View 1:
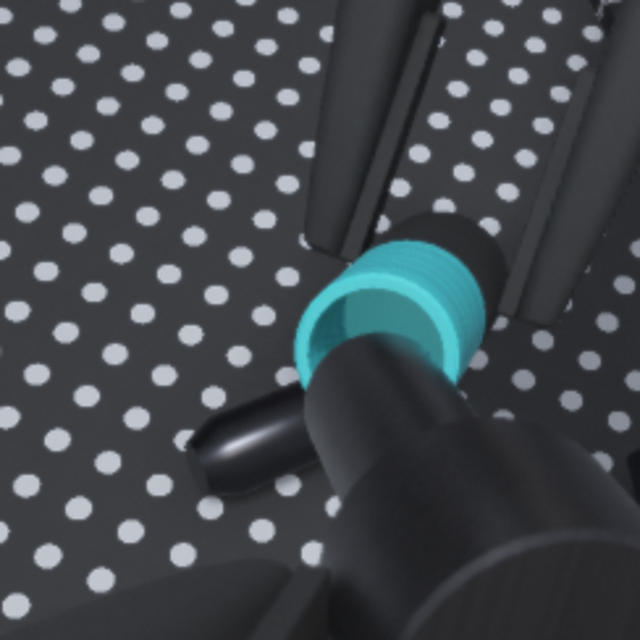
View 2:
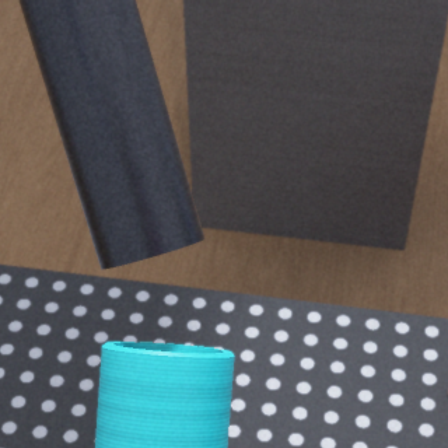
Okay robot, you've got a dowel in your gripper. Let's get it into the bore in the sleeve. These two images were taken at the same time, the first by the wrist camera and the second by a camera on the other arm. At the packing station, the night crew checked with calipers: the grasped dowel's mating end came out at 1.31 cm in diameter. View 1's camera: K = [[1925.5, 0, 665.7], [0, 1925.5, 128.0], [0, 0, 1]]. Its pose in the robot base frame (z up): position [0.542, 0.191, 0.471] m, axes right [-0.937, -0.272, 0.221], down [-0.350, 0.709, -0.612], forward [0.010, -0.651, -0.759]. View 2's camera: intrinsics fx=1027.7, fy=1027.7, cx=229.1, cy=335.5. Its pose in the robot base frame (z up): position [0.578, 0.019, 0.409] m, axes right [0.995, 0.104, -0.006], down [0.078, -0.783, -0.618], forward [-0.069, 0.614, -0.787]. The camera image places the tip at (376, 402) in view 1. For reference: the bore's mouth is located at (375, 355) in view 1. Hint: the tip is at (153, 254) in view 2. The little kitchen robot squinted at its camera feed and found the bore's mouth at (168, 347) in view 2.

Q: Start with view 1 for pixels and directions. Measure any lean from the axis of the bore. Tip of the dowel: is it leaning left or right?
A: Left.
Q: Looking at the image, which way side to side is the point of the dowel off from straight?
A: Left
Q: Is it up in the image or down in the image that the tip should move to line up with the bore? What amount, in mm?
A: Up, 1.5 mm
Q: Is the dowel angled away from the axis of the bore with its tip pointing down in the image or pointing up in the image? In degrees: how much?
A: 0 degrees
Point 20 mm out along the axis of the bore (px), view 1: (327, 414)
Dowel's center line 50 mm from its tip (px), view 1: (497, 604)
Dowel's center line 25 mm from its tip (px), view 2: (92, 50)
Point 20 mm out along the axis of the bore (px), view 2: (180, 182)
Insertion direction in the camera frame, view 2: [-0.07, 1.00, 0.05]
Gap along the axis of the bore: 11.2 mm
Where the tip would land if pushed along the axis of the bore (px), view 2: (146, 345)
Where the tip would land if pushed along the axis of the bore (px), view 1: (400, 370)
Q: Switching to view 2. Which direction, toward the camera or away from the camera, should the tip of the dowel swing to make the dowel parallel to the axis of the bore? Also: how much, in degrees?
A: Toward, 4 degrees
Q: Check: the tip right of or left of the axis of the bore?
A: Left
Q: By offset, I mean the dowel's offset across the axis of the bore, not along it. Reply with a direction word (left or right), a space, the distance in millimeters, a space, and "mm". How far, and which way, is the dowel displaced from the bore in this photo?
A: left 2.7 mm
